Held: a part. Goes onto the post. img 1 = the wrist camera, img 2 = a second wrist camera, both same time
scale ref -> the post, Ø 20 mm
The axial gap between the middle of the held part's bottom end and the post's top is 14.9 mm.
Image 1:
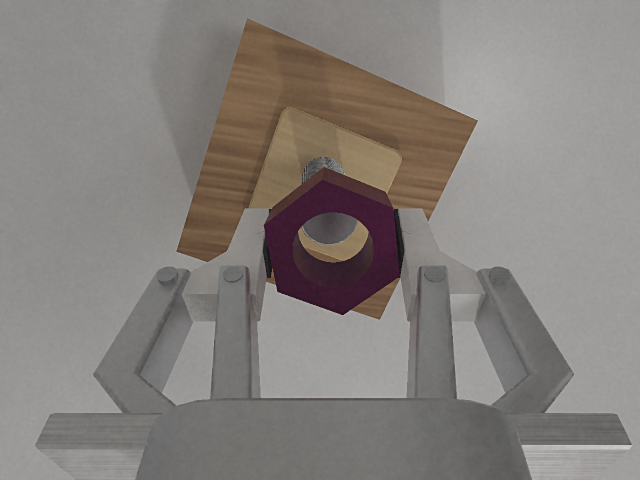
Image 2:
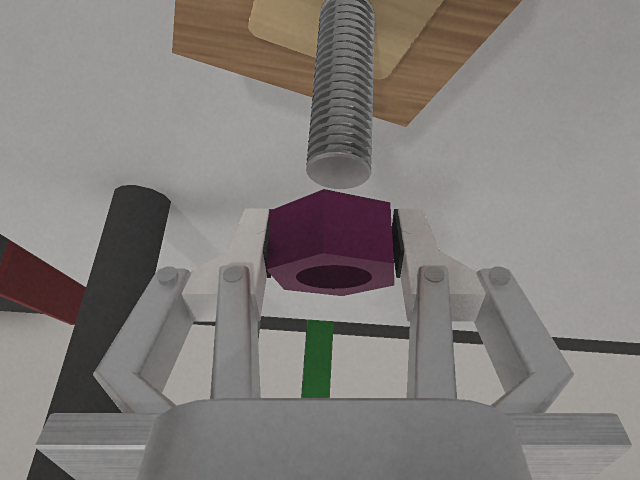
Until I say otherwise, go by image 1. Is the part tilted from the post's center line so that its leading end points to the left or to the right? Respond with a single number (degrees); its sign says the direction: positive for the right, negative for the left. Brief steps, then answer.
Leading end at (333, 229)
10 mm back along its center line: (333, 241)
If it were straight, that would be at (335, 241)
The difference has a component of 2.0 px to the left
At about 3.74 px/mm, that's 2.0 / 3.74 = 0.5 mm
Its back end leans asin(0.5 / 10) = 3° that way, so its leading end points to the right
Answer: +3

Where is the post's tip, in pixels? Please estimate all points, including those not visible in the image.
(329, 217)

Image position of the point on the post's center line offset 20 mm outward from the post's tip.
(332, 238)

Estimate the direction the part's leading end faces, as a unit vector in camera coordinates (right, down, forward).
[0.00, -0.34, 0.94]

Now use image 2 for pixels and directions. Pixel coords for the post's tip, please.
(338, 173)

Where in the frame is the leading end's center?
(333, 220)

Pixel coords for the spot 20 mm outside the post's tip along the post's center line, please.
(334, 236)

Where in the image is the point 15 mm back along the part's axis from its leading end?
(334, 270)

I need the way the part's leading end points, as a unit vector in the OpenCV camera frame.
[0.00, -0.92, 0.39]

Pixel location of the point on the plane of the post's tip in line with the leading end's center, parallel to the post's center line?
(336, 175)

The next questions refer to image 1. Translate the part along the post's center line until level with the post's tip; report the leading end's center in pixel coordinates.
(330, 215)
